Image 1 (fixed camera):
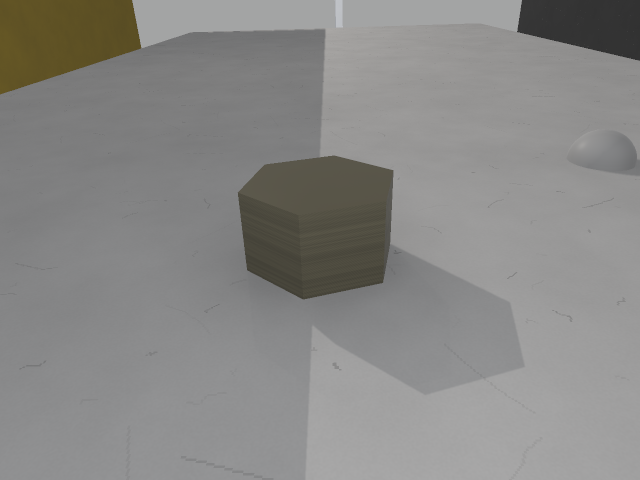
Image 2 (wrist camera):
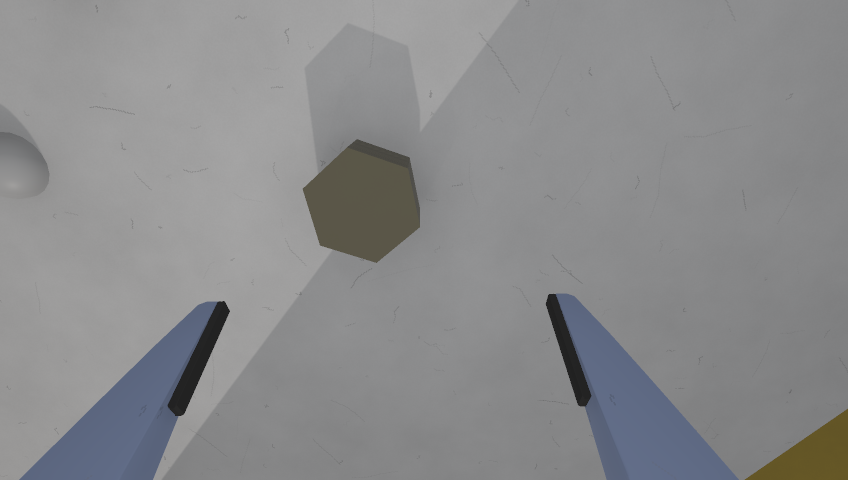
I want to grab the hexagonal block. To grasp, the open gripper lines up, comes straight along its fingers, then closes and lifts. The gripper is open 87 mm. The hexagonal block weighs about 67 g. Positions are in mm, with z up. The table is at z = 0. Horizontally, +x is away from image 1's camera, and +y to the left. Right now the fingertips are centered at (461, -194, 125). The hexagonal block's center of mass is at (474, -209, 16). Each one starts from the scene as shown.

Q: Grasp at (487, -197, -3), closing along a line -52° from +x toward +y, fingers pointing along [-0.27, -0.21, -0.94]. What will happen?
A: A finger hits the table on the way in.

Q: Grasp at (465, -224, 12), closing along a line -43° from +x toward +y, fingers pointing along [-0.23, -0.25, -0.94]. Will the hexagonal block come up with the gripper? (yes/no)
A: yes

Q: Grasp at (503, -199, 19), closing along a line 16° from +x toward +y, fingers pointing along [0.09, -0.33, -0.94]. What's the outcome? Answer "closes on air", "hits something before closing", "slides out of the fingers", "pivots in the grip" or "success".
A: hits something before closing
